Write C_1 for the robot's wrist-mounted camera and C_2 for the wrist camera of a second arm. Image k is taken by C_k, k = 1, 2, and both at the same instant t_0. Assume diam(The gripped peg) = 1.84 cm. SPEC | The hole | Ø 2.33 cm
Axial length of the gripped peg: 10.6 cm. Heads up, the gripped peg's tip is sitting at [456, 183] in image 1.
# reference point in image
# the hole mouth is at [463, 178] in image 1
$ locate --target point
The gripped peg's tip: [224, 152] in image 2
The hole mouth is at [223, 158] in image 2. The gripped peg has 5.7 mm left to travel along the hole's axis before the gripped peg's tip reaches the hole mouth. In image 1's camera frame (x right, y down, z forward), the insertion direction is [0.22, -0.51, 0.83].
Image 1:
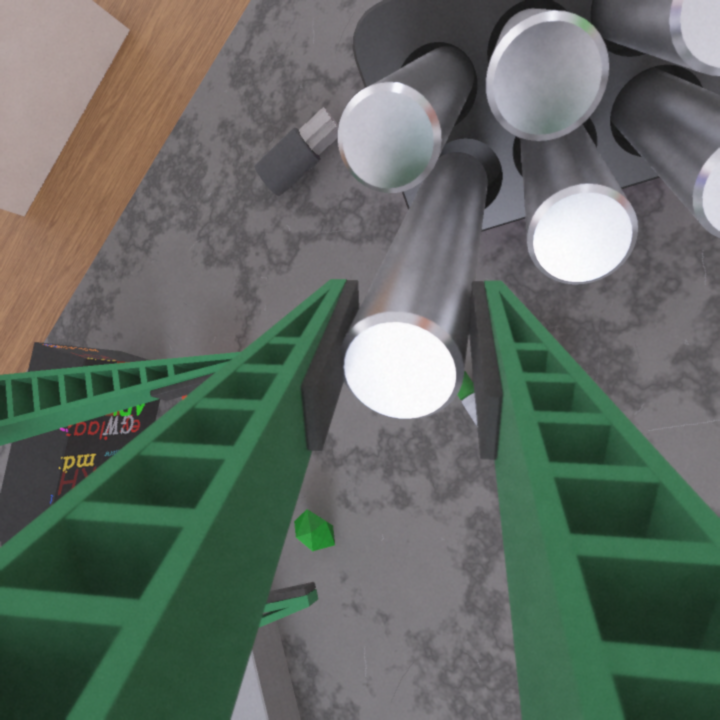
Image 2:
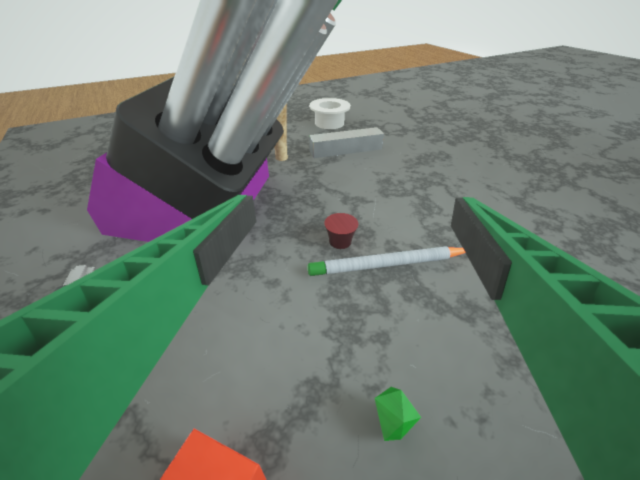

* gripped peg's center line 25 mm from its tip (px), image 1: [448, 207]
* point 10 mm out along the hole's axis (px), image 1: [461, 187]
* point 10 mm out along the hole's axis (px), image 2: [230, 146]
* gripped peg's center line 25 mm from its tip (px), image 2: [244, 116]
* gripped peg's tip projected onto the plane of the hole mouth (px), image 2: [220, 159]
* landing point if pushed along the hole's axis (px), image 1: [457, 178]

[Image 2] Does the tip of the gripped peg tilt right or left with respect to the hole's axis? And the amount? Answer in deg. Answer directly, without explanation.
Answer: 0°

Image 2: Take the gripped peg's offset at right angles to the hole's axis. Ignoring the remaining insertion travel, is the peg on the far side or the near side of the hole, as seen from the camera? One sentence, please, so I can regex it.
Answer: It is on the near side.

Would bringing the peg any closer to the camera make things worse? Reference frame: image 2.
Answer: Yes
